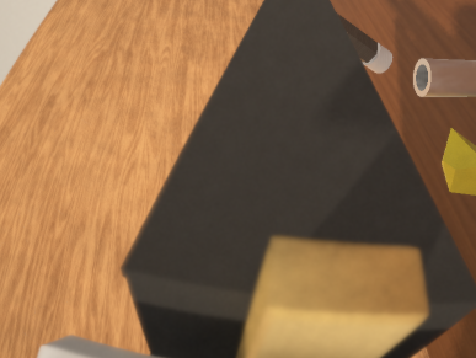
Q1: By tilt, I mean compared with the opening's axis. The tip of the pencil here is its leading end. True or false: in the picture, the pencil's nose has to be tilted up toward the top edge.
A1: True

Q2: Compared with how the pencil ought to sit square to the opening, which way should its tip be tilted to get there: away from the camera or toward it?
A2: Toward it

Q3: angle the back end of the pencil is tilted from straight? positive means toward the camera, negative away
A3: +22°

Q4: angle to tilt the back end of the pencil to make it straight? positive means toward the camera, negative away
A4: -22°

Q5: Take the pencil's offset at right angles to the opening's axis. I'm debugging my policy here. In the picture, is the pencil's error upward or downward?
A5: Upward

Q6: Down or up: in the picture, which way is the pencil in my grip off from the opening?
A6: up

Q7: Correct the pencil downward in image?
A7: Yes

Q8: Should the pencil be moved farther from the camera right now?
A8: No

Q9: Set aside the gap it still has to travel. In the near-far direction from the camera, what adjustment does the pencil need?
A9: Move it nearer the camera.
